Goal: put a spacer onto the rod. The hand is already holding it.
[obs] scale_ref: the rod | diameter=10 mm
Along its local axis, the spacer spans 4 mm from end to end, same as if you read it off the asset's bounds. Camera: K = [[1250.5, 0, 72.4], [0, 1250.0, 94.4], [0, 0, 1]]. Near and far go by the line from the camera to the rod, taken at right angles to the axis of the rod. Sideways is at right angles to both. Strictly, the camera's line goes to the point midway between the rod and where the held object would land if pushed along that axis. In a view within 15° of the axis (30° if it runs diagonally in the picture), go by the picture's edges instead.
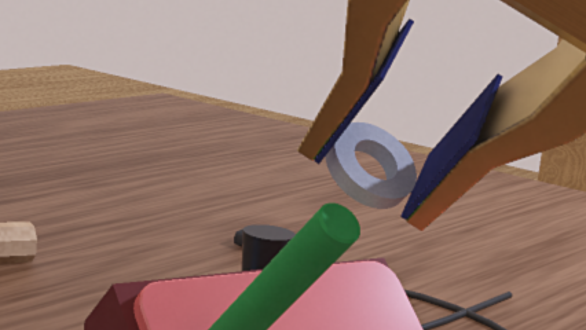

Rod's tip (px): (341, 221)
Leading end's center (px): (365, 171)
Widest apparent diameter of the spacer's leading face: 93 px
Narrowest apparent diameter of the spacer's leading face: 59 px
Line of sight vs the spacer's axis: 50°
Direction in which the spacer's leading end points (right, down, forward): [-0.36, 0.60, 0.71]
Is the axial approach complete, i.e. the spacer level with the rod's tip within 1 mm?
Yes
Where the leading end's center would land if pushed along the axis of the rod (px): (364, 171)
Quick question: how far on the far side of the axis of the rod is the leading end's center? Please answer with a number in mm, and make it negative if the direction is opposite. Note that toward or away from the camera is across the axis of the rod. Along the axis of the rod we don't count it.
16.9
